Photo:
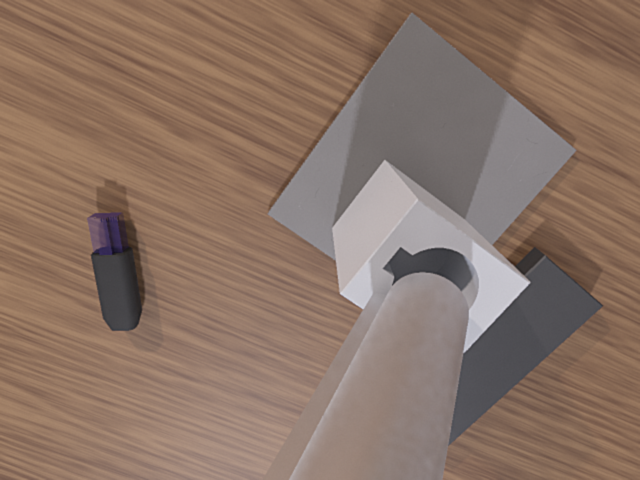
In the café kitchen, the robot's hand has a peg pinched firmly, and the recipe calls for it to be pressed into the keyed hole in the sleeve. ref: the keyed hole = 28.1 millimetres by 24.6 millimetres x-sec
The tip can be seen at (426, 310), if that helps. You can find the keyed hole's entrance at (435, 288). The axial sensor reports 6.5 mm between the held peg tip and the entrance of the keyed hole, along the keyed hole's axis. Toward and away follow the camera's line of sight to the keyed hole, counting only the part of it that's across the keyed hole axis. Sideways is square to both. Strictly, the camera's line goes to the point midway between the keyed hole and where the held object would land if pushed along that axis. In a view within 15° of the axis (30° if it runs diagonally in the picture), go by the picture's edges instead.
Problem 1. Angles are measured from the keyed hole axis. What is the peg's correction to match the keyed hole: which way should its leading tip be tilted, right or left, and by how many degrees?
Left, 19 degrees
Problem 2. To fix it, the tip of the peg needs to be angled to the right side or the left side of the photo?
It needs to be angled to the left side.
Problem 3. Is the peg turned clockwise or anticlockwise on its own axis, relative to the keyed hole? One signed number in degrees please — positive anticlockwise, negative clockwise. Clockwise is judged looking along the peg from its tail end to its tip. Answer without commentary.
36
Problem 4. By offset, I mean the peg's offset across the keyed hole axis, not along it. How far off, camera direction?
1.3 mm too far from the camera.
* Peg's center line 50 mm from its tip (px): (382, 438)
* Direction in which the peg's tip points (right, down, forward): [0.35, -0.33, 0.88]
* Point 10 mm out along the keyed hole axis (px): (444, 304)
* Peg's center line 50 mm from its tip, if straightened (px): (490, 445)
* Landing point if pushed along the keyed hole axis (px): (421, 300)
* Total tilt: 21 deg
